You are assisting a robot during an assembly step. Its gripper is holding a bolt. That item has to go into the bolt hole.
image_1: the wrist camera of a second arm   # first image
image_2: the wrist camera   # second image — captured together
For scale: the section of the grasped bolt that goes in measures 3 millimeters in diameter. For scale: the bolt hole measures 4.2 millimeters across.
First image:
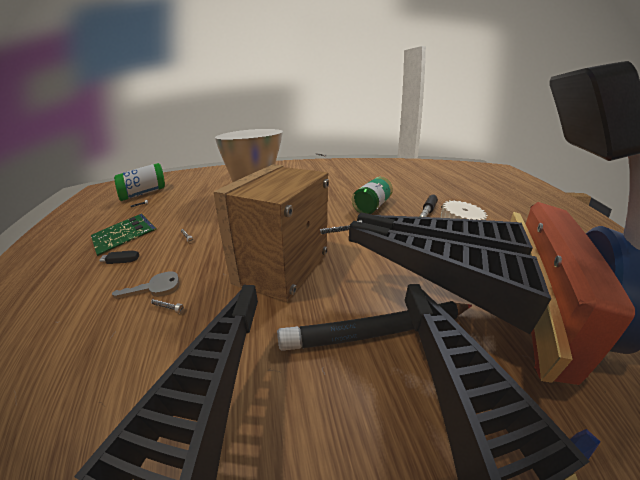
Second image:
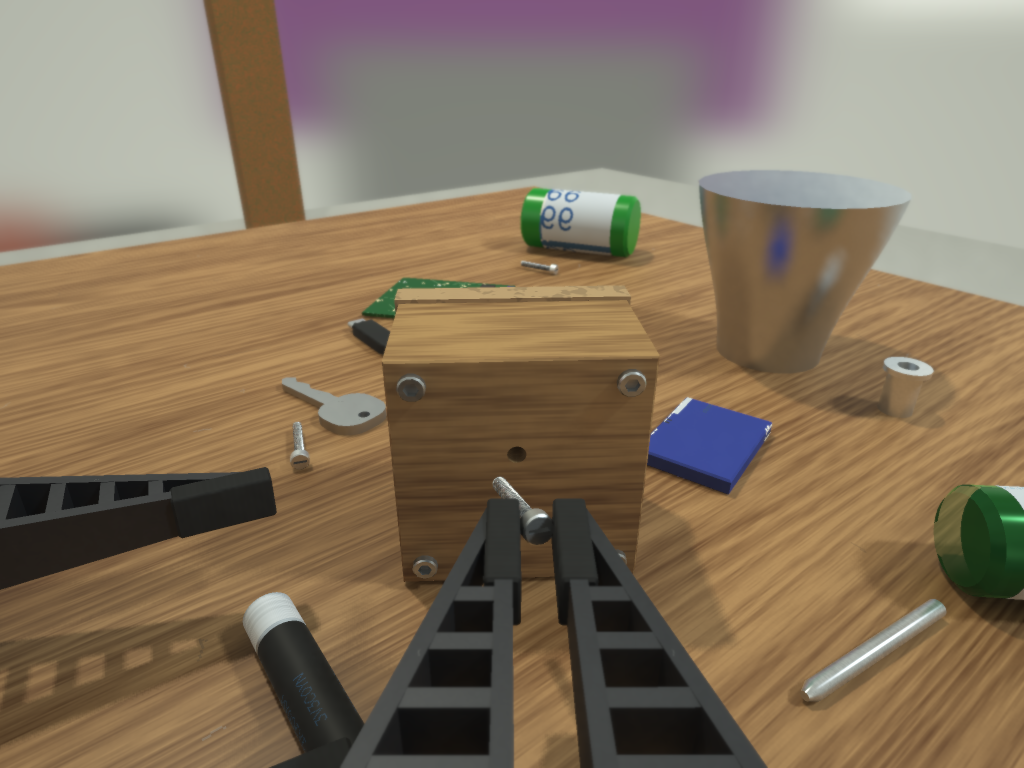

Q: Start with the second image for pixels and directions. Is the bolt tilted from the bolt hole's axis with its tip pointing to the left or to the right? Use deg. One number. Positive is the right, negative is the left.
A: -17
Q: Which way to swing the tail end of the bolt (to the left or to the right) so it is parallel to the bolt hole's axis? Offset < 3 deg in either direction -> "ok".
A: left
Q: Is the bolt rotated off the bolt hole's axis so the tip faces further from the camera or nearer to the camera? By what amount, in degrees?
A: further, 13 deg
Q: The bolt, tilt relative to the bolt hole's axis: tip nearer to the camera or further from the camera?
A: further
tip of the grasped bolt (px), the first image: (320, 231)
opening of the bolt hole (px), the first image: (307, 224)
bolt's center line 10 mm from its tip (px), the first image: (339, 229)
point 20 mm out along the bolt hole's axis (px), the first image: (341, 232)
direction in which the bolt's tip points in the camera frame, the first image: [-0.97, 0.14, 0.22]
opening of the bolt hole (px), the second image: (516, 454)
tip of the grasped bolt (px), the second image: (498, 483)
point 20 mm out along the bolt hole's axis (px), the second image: (522, 514)
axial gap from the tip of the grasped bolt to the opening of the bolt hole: 10 mm
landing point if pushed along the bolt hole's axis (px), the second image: (497, 456)
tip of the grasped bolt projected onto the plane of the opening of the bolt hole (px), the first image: (304, 228)
